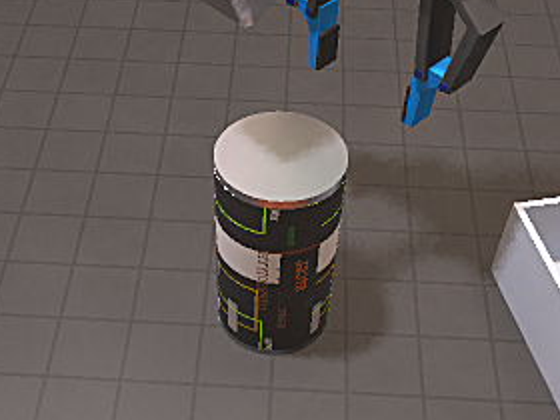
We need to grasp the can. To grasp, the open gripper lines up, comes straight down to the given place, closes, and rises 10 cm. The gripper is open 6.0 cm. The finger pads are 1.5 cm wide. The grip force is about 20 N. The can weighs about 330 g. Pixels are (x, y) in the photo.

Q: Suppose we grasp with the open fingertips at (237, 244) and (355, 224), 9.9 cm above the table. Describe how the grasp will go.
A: It slips out as the fingers close.
